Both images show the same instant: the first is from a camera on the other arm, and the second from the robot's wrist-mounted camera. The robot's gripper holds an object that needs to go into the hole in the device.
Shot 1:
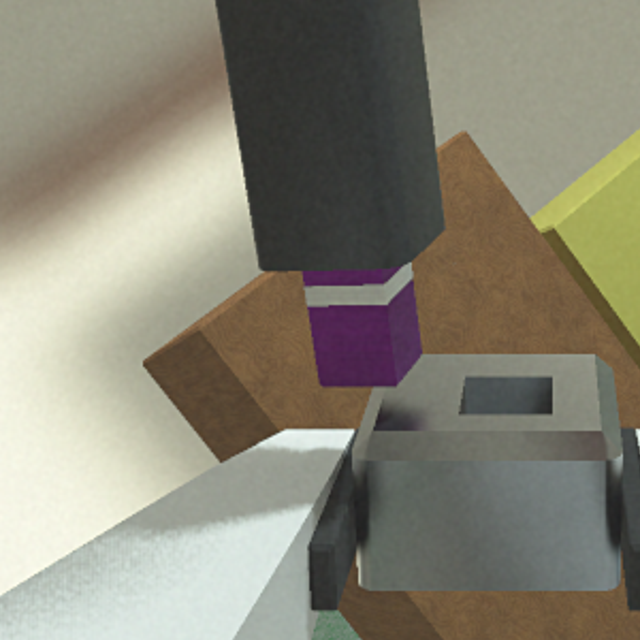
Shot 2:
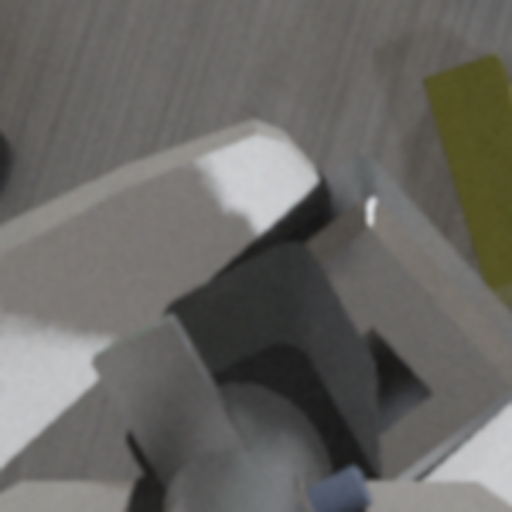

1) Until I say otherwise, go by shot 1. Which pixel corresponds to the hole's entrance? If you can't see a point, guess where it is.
(507, 394)
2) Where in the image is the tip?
(372, 371)
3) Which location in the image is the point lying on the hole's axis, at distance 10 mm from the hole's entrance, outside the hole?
(506, 300)
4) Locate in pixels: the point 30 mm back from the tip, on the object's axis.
(330, 69)
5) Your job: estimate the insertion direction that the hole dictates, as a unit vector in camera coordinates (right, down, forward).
[0.00, 0.95, 0.31]
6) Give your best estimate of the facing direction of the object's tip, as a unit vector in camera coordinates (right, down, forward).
[0.09, 0.96, 0.28]
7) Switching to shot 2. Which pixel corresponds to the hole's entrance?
(367, 389)
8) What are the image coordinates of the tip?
(273, 302)
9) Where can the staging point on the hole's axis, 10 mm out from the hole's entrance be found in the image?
(372, 434)
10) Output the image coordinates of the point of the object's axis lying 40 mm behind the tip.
(255, 462)
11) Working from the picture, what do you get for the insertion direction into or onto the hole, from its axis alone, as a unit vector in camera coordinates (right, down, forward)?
[-0.01, -0.30, 0.95]
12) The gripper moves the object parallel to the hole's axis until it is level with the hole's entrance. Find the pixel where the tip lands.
(273, 292)
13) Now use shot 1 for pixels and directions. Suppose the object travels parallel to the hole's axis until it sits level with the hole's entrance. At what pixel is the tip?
(373, 396)
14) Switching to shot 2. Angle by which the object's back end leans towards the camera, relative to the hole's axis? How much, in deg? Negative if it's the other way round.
5
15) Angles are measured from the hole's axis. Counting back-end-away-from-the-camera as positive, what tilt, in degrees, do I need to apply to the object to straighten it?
5 degrees
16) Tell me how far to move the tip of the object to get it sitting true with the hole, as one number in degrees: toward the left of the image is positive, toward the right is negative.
2°
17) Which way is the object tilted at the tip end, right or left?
Right
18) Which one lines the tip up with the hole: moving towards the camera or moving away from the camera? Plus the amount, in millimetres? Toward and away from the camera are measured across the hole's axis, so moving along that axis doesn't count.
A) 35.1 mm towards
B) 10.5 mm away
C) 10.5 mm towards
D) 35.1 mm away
B
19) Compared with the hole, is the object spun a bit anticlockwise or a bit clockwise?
clockwise
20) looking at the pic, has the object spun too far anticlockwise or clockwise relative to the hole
clockwise
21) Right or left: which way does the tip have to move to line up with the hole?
Right
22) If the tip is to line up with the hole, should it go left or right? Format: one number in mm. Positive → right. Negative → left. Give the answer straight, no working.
8.1
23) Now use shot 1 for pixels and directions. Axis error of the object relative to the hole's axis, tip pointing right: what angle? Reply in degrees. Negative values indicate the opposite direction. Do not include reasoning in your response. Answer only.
5
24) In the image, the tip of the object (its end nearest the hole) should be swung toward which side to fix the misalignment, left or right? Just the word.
left
